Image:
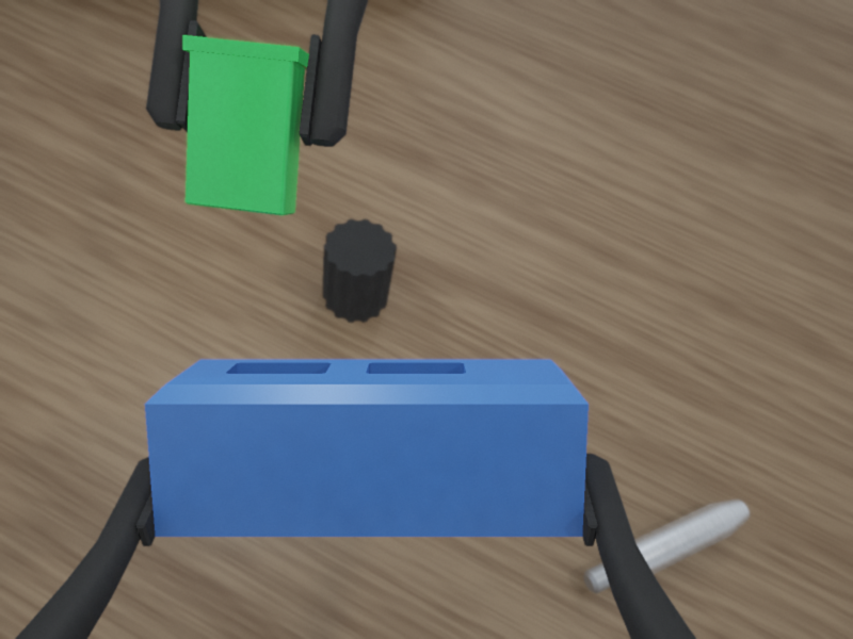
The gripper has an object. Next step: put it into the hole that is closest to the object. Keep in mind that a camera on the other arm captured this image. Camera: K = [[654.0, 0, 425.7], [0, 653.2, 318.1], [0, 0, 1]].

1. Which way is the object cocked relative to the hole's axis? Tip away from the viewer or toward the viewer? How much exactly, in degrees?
Away, 3.5°
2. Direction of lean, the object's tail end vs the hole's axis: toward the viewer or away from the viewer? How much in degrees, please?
Toward, 3.5°
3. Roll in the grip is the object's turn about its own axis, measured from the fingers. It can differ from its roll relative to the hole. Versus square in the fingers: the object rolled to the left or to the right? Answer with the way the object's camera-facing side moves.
Left
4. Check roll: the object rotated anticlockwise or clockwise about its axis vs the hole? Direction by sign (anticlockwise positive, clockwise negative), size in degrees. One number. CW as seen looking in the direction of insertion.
-5.2
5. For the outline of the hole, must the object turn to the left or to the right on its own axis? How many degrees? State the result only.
Right, 5.2°
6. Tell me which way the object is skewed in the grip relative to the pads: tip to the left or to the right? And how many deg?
Left, 0.4°
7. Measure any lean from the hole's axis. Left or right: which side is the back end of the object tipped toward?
Right
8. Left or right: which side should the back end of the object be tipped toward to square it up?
Left
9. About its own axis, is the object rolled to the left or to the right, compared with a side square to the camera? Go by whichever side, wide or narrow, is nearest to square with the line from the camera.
Left
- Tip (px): (241, 209)
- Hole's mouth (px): (279, 368)
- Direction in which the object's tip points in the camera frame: [-0.11, 0.97, 0.21]
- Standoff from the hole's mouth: 25.6 mm
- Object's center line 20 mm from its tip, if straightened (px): (234, 74)
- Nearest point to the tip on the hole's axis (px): (273, 209)
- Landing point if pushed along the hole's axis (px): (249, 368)
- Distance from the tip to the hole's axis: 5.0 mm
